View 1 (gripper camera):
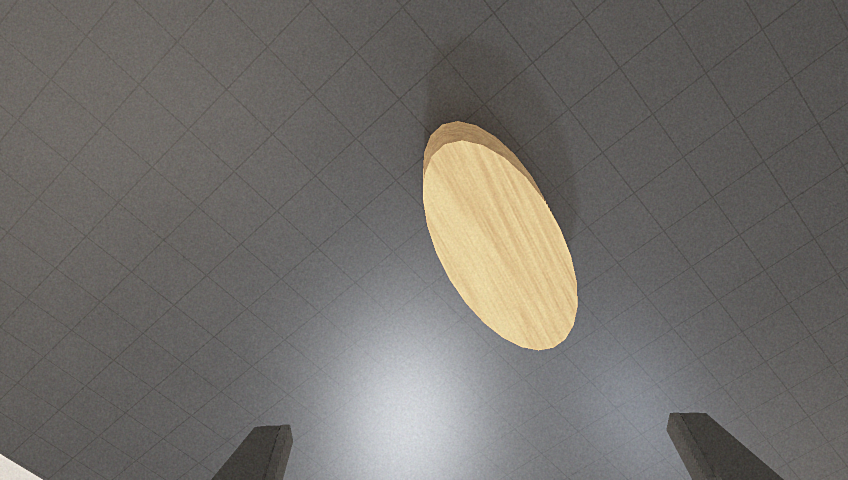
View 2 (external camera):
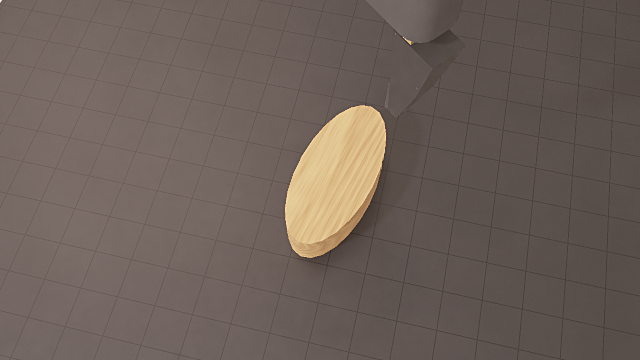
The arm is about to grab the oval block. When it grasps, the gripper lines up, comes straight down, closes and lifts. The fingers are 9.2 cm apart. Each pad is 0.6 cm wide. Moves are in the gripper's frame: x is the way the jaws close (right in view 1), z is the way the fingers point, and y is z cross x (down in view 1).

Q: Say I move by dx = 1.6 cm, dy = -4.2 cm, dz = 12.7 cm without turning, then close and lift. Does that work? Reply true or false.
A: false

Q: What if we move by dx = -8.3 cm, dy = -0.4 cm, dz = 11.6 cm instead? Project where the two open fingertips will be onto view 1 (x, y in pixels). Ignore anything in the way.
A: (152, 231) and (366, 223)

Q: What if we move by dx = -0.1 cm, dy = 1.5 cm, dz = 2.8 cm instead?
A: (314, 400) and (620, 390)

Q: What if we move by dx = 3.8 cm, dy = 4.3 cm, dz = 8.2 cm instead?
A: (441, 359) and (667, 352)

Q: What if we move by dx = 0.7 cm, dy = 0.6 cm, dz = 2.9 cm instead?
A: (338, 372) and (649, 362)
